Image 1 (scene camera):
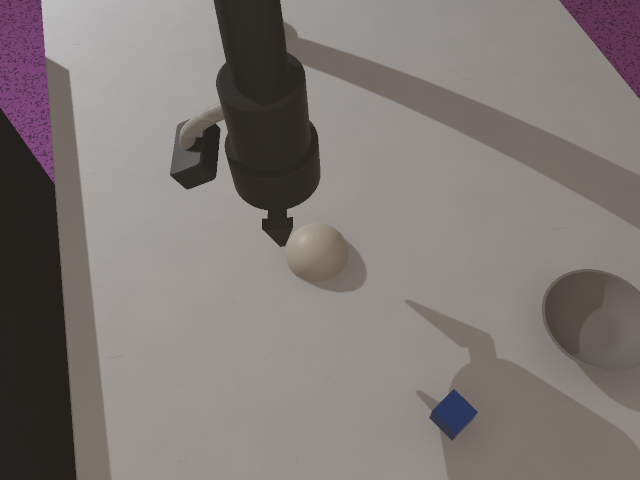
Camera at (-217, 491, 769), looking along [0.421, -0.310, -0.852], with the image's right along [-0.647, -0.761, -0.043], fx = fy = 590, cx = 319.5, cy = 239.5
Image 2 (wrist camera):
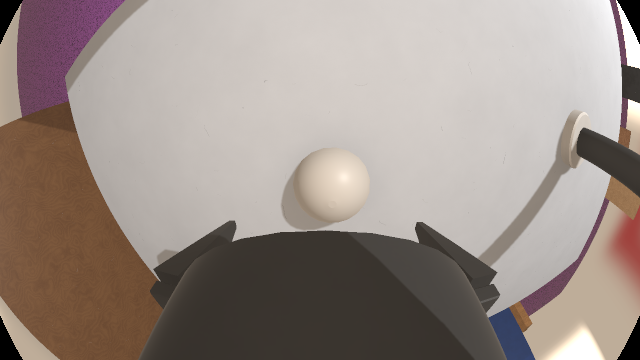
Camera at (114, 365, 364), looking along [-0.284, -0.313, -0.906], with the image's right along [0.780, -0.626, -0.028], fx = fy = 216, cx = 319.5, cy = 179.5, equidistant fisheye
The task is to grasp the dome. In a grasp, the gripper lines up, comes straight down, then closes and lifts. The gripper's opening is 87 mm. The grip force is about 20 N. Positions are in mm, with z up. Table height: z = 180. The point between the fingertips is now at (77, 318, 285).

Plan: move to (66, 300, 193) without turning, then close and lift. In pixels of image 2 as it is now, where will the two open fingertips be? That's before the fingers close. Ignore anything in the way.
(280, 181) and (378, 181)

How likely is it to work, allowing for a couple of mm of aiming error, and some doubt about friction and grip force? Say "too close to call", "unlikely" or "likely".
too close to call

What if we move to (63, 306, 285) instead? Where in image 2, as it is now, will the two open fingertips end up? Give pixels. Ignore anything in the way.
(237, 250) and (401, 252)

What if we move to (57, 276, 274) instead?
(272, 269) and (406, 268)

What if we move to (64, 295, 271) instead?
(260, 244) and (404, 244)

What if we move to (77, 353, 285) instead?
(184, 170) and (379, 170)

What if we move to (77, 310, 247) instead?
(265, 196) and (400, 196)

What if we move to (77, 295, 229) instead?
(285, 199) and (402, 199)

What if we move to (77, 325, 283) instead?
(227, 210) and (408, 212)
